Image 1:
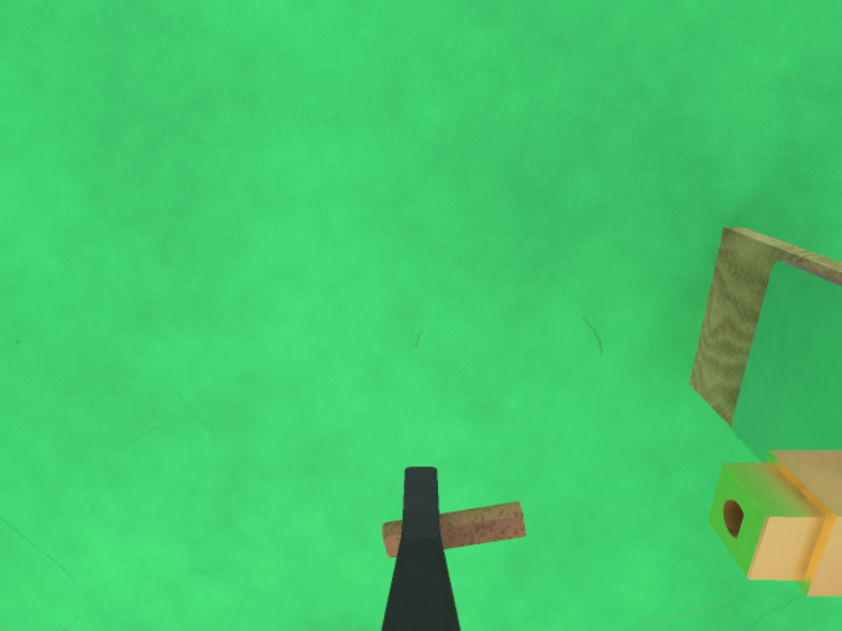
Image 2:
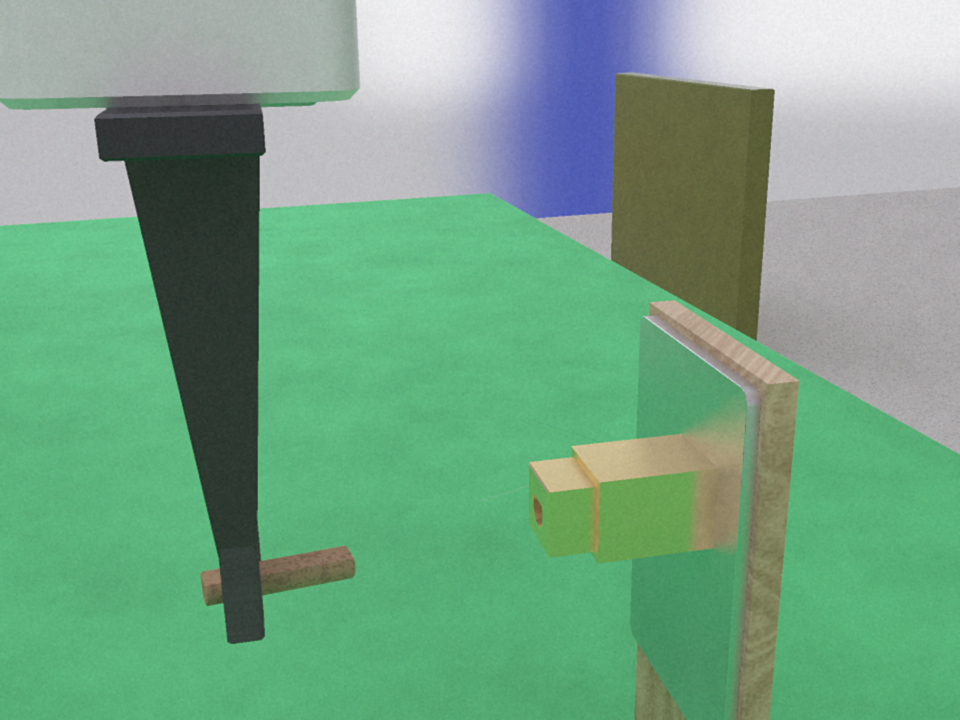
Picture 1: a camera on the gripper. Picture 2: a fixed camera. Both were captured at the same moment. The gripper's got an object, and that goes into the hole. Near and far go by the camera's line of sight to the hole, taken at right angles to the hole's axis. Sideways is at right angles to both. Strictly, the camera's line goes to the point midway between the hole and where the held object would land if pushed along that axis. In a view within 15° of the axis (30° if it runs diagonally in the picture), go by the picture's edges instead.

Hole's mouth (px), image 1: (734, 518)
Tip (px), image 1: (522, 518)
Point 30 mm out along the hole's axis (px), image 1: (593, 517)
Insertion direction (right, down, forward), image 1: [1.00, 0.00, -0.01]
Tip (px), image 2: (350, 560)
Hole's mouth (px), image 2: (537, 509)
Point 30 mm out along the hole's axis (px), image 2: (410, 525)
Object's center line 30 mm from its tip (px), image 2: (212, 586)
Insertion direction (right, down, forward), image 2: [0.97, -0.09, 0.20]
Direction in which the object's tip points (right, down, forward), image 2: [0.92, -0.11, 0.37]
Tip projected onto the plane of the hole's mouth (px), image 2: (543, 535)
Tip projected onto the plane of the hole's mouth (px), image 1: (718, 520)

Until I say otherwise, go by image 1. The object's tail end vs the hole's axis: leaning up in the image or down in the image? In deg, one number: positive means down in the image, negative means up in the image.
+8.8

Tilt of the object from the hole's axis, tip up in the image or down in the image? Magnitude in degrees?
Up, 8.8 degrees

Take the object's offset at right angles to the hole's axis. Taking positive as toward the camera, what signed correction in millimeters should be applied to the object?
+6.4 mm

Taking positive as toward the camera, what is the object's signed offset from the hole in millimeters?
-6.4 mm

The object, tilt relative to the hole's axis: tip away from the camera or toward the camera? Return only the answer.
Toward

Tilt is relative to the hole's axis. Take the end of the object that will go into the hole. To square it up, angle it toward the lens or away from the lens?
Away from the lens

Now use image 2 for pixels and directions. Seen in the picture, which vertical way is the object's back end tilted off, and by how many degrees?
Down, 3.0°

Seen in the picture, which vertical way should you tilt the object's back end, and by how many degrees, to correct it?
Up, 3.0°
